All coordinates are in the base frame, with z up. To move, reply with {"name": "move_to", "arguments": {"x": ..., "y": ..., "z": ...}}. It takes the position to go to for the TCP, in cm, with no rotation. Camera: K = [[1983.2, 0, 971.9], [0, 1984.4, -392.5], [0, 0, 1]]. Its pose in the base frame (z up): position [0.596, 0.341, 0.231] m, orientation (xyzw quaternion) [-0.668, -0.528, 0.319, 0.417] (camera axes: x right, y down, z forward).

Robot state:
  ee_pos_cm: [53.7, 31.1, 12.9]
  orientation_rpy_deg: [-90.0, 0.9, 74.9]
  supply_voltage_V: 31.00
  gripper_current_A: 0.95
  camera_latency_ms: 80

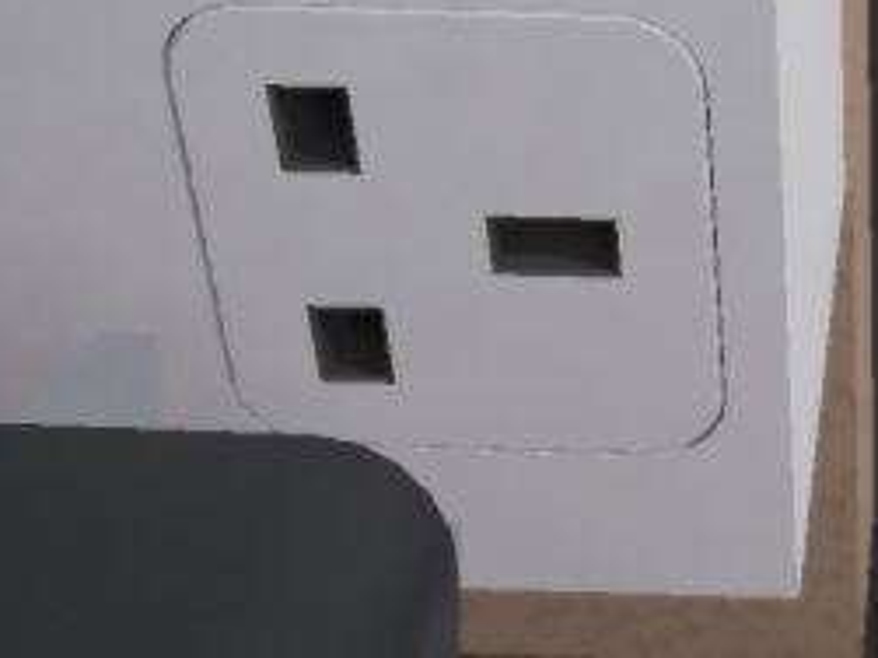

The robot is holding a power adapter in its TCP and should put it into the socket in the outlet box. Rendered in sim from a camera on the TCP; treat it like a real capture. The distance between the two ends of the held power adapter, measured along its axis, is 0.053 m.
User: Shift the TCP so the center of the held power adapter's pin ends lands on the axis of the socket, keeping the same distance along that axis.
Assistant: {"name": "move_to", "arguments": {"x": 53.8, "y": 31.5, "z": 12.8}}
